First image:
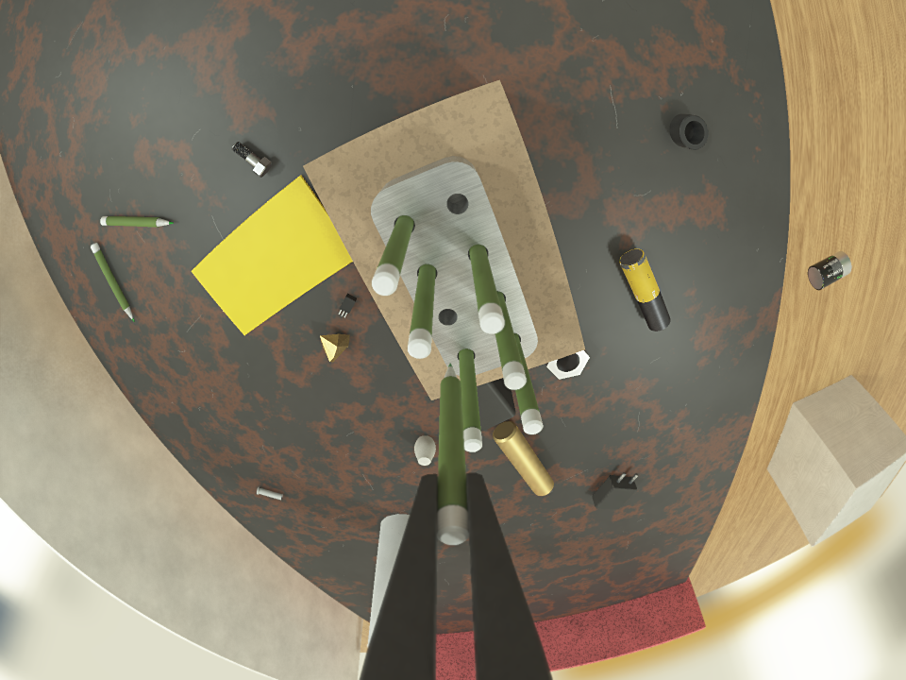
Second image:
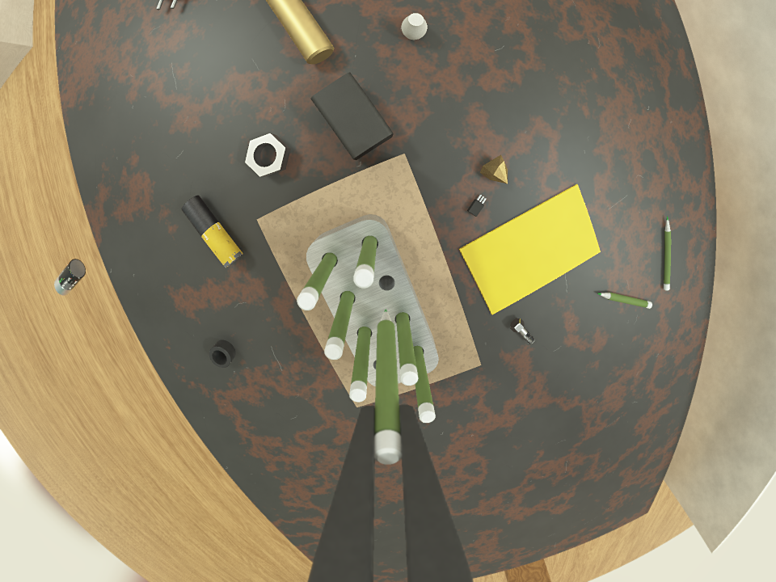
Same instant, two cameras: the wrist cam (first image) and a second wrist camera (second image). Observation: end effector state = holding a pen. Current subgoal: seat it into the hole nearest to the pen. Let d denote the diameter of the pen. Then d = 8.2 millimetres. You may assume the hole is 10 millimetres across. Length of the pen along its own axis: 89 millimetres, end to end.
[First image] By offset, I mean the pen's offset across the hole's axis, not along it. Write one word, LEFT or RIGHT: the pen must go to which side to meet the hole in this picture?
LEFT

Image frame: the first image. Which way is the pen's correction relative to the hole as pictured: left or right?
Left

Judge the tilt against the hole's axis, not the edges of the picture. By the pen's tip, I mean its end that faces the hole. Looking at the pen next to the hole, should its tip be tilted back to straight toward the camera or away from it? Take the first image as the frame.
Its tip should be tilted back toward the camera.
